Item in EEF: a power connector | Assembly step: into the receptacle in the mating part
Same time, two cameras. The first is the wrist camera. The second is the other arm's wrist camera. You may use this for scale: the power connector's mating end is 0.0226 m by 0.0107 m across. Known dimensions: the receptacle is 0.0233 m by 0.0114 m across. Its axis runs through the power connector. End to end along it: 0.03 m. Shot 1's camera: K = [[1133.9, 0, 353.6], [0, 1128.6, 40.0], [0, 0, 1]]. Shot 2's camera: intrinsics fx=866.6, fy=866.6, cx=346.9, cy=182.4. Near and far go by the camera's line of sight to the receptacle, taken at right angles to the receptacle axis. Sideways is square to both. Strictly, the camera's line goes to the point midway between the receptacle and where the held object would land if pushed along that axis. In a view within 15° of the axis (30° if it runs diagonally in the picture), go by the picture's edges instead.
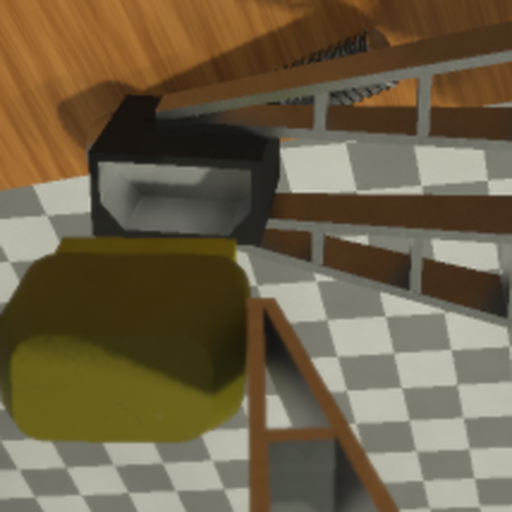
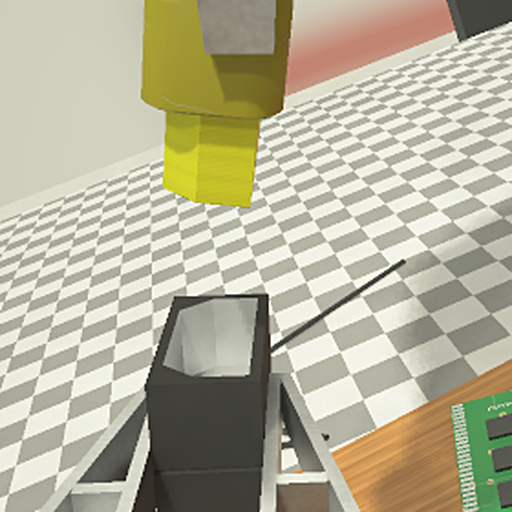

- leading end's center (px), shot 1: [151, 275]
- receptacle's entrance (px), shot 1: [175, 199]
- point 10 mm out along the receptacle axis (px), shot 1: [160, 231]
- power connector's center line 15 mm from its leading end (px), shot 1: [133, 326]
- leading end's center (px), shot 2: [213, 168]
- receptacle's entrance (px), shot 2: [212, 334]
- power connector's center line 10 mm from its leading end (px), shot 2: [218, 95]
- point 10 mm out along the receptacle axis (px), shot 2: [208, 268]
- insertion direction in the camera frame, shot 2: [0.02, 0.95, 0.30]
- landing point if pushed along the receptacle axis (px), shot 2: [224, 341]
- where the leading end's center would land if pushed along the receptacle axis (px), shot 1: [188, 190]
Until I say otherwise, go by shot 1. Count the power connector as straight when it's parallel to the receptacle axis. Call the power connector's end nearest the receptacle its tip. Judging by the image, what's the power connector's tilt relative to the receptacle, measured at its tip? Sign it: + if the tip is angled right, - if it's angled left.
-2°
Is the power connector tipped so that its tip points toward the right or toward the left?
Its tip points toward the left.
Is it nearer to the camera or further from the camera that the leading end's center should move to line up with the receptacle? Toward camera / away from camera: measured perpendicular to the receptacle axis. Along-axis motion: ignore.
further
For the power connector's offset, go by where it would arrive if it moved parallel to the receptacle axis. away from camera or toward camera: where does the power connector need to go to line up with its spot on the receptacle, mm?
away from camera, 2.4 mm
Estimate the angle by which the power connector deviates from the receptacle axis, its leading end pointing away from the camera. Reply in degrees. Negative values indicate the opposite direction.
+9
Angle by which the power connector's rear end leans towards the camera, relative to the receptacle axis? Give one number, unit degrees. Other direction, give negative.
+9
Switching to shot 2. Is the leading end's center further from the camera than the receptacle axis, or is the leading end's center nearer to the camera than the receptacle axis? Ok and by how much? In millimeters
2.3 mm nearer
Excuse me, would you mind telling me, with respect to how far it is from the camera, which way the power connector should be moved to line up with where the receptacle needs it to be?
Farther from the camera
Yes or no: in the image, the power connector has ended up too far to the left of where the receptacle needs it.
No
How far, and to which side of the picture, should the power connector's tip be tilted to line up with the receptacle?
7° to the right
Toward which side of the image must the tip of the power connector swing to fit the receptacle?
Right
